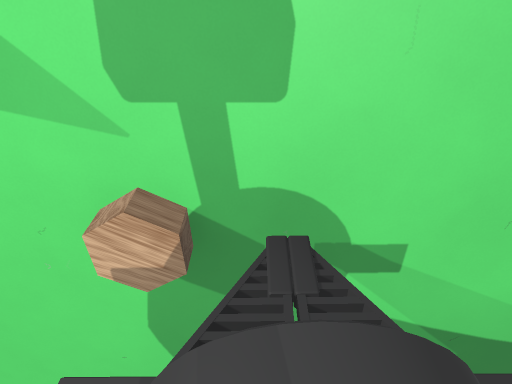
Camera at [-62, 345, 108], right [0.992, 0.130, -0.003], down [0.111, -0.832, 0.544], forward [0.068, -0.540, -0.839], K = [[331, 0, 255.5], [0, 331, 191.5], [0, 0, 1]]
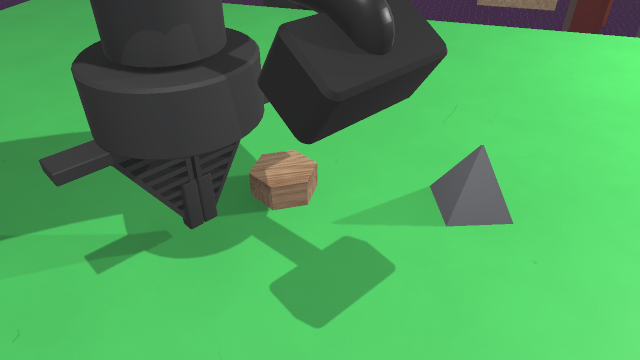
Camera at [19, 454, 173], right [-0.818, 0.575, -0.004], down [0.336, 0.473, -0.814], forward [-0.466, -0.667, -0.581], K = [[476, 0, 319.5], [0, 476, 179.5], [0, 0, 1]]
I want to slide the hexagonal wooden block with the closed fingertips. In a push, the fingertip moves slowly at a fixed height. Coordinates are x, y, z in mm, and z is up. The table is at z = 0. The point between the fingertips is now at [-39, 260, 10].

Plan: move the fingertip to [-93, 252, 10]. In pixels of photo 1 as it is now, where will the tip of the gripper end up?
[149, 245]

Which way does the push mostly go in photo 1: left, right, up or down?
left

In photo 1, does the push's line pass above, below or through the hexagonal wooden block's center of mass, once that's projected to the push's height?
Through it

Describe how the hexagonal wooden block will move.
It slides along with almost no turn.

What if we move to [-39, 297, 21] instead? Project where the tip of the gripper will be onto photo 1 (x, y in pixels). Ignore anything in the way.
[311, 175]
